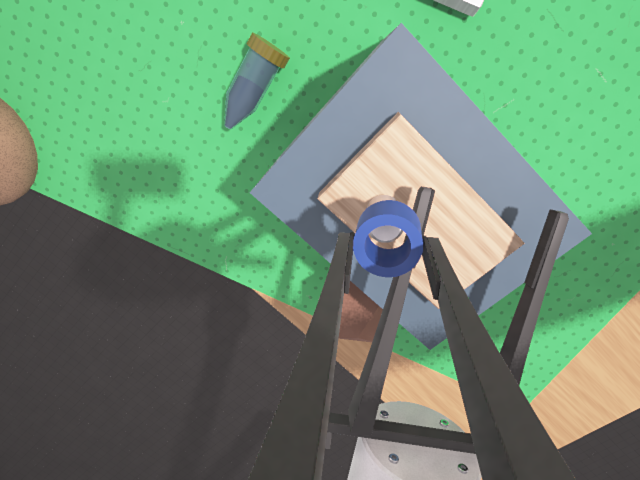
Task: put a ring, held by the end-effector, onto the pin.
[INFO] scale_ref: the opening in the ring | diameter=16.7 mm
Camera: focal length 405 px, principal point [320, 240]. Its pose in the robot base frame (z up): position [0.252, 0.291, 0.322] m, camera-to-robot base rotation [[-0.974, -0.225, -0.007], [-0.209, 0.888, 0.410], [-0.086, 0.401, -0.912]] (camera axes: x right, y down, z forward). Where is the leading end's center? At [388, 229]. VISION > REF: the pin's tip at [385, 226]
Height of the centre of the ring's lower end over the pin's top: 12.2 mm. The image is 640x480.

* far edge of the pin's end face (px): [388, 240]
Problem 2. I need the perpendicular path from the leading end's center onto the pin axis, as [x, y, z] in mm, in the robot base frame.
[-0.7, 3.6, 0.0]
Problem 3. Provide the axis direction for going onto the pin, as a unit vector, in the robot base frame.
[0.00, 0.00, -1.00]
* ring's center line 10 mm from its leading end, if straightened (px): [390, 239]
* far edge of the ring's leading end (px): [393, 257]
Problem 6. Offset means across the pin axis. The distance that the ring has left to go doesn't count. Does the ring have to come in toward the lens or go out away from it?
out
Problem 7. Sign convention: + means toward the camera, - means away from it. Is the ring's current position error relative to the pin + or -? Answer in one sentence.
The error is +.
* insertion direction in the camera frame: [0.09, -0.40, 0.91]
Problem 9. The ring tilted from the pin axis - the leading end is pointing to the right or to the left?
right
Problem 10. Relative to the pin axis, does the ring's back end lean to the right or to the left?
left
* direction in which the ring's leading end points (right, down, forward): [0.18, -0.40, 0.90]
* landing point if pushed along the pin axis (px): [386, 218]
